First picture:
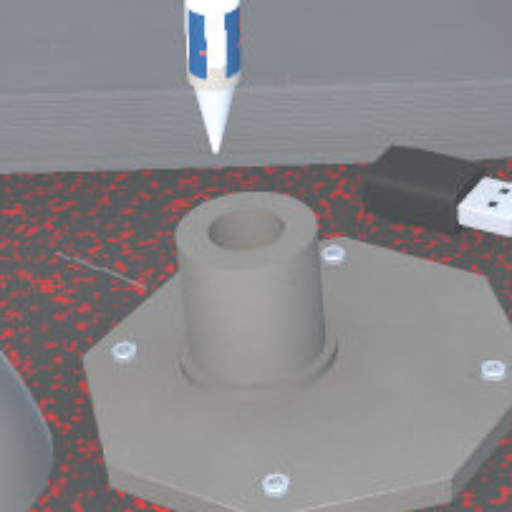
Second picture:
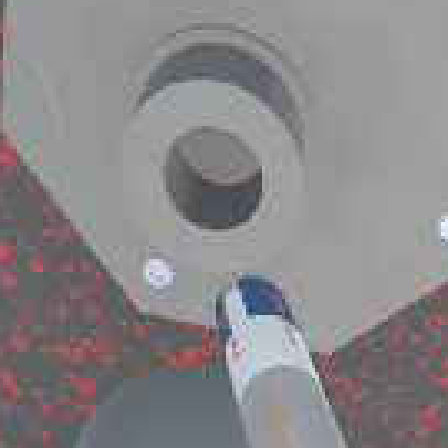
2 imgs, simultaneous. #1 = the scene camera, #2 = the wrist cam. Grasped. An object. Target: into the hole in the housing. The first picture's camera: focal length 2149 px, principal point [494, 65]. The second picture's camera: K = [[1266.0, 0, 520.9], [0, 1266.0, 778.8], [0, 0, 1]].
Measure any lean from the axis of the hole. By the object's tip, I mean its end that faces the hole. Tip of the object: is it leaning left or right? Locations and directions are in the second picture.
Left.
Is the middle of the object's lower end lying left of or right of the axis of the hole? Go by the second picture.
right
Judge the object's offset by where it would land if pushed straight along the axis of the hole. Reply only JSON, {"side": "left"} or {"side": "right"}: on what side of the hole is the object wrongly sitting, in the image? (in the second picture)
{"side": "right"}
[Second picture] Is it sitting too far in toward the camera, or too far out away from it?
Too far out away from it
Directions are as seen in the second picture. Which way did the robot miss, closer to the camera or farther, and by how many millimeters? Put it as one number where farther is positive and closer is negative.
+4.4 mm
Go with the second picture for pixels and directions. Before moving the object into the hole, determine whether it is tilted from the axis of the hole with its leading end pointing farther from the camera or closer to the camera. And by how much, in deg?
2.9° farther
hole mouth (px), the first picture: [246, 229]
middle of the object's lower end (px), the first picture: [215, 151]
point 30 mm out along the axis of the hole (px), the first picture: [231, 81]
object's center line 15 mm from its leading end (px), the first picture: [214, 79]
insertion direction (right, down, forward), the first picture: [0.03, 0.87, 0.49]
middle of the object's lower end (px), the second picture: [236, 267]
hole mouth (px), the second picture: [213, 179]
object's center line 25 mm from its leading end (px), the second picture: [259, 335]
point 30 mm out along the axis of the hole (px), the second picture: [199, 249]
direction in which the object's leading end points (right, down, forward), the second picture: [-0.27, -0.61, 0.74]
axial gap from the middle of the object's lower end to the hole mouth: 19.7 mm
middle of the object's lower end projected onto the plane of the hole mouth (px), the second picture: [242, 221]
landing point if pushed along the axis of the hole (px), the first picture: [226, 248]
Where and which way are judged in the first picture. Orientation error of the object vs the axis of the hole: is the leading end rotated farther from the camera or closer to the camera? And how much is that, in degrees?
7.4° farther
